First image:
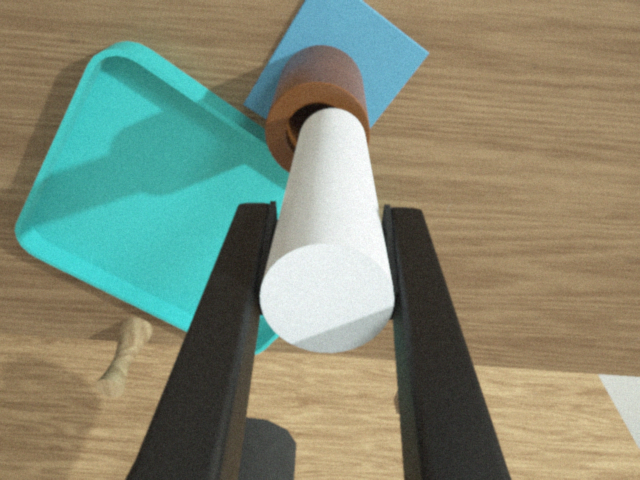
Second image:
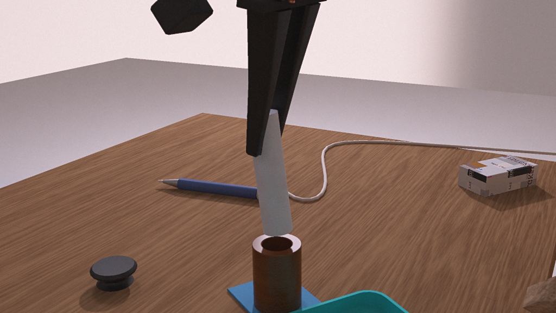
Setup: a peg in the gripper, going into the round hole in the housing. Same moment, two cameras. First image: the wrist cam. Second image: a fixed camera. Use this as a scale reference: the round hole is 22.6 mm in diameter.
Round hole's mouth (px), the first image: [317, 135]
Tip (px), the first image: [332, 142]
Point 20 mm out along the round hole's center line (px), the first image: [315, 160]
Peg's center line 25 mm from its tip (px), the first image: [331, 167]
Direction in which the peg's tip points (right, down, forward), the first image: [0.03, -0.48, 0.88]
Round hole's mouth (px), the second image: [276, 243]
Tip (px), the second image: [278, 230]
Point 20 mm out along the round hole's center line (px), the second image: [276, 219]
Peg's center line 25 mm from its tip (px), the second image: [273, 199]
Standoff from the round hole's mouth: 8.4 mm
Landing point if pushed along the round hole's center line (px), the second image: [278, 240]
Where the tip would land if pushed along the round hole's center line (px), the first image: [332, 132]
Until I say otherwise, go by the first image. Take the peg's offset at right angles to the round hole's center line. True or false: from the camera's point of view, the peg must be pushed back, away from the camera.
True
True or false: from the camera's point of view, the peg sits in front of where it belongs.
True
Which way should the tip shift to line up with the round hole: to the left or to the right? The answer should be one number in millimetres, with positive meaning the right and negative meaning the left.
-5.1
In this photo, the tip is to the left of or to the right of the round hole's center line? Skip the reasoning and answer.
Right
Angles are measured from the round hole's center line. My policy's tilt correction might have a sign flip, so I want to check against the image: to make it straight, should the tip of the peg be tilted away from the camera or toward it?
The tip should be tilted toward the camera.
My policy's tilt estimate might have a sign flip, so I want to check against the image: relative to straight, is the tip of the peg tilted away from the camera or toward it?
The tip is tilted away from the camera.
